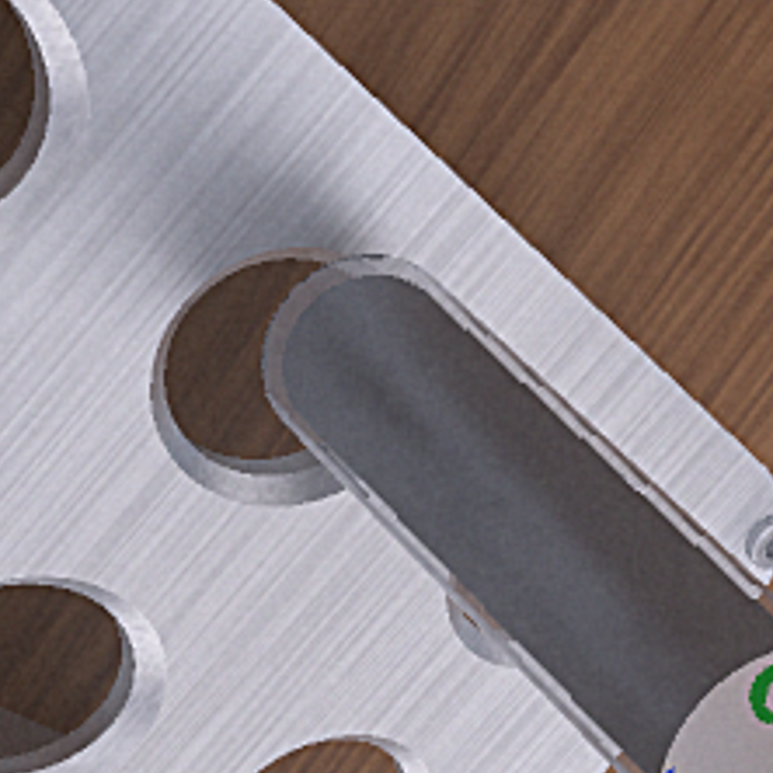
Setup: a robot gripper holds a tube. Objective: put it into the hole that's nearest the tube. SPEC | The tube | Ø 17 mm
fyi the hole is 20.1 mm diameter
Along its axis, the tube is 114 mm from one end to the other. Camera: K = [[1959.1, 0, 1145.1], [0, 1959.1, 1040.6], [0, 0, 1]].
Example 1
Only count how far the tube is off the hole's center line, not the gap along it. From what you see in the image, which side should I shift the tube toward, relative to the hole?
The left
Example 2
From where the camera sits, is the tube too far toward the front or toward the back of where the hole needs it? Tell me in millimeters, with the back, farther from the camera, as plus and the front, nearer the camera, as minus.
-4 mm
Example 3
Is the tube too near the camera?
Yes
